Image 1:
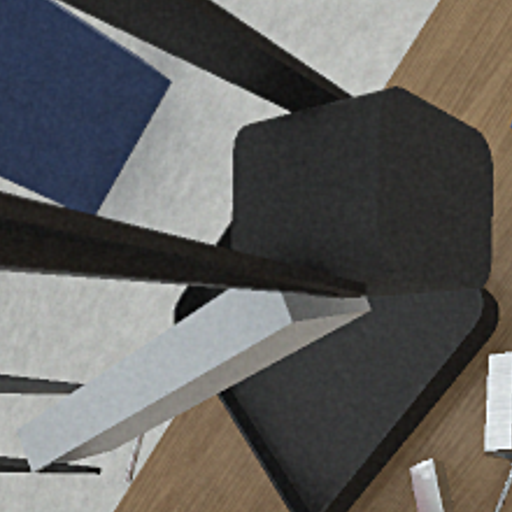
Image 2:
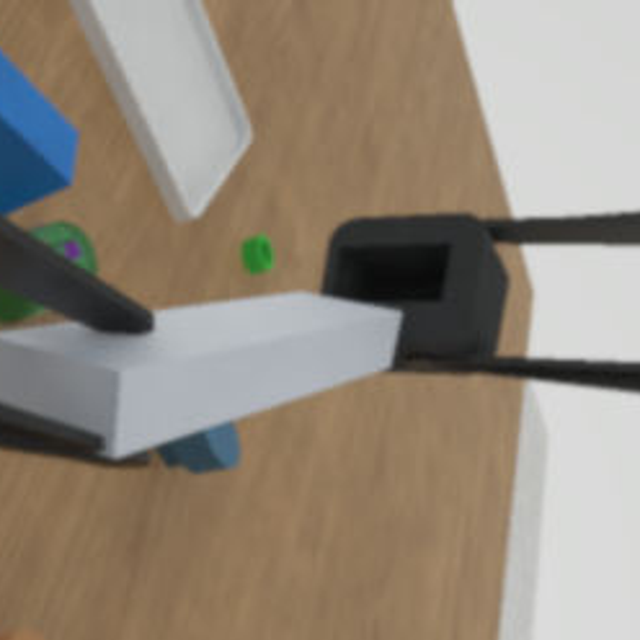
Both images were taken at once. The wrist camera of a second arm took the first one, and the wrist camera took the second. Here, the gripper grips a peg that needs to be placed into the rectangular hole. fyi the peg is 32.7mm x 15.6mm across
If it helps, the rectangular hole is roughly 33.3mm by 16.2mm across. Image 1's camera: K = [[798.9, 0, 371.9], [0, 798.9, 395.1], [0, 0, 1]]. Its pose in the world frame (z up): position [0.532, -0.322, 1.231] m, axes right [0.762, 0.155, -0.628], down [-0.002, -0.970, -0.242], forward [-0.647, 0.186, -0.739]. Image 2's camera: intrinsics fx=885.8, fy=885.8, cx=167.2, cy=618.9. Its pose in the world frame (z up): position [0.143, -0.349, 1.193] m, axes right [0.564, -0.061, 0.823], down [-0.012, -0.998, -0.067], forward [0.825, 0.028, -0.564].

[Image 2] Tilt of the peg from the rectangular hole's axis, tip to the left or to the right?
Right
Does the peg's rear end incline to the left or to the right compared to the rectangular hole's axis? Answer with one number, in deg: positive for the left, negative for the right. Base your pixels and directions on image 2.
6.6
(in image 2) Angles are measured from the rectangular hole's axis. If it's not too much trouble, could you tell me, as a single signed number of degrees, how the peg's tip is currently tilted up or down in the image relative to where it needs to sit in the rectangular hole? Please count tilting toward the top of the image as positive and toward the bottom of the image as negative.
+19.4°
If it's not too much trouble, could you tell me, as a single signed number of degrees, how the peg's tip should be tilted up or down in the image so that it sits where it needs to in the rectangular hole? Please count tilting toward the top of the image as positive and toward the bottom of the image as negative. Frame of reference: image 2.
-19.4°
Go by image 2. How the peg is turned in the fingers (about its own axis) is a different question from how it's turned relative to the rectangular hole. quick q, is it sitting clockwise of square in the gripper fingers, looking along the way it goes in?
yes
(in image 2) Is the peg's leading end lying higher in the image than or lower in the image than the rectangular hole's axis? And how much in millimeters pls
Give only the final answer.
Lower, 15.1 mm
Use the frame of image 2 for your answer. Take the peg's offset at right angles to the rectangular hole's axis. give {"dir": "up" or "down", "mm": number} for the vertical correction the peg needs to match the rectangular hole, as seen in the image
{"dir": "up", "mm": 15.1}
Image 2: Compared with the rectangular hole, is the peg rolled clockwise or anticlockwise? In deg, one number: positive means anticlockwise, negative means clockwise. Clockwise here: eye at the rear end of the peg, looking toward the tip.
-10.2
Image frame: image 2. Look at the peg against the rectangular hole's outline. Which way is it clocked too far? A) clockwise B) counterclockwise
A
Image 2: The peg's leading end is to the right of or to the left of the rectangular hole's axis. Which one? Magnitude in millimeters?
Left, 12.6 mm
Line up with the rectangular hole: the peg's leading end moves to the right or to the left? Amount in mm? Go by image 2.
Right, 12.6 mm
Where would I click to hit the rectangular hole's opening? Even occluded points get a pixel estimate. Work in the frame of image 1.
[308, 212]
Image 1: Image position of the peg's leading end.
[323, 287]
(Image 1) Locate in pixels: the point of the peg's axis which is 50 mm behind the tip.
[205, 357]
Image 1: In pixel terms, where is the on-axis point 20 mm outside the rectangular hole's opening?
[249, 222]
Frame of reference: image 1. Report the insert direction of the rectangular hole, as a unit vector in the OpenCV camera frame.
[0.81, 0.02, -0.59]
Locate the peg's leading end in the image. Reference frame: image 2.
[344, 329]
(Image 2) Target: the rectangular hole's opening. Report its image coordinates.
[389, 273]
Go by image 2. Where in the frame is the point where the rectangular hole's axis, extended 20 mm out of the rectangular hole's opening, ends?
[368, 248]
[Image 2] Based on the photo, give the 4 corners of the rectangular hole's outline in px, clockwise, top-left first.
[339, 246], [452, 242], [441, 301], [330, 301]
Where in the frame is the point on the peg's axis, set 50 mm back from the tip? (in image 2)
[262, 347]
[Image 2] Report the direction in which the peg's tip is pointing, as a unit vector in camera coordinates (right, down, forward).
[0.57, -0.34, 0.75]
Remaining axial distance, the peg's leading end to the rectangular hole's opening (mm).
3.0 mm
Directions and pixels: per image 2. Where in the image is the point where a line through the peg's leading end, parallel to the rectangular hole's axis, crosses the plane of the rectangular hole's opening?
[347, 332]
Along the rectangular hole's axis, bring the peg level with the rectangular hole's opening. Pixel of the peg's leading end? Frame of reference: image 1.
[332, 287]
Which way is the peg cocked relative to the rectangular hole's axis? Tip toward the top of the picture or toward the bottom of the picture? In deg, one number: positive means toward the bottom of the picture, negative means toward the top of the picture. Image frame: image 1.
-20.6
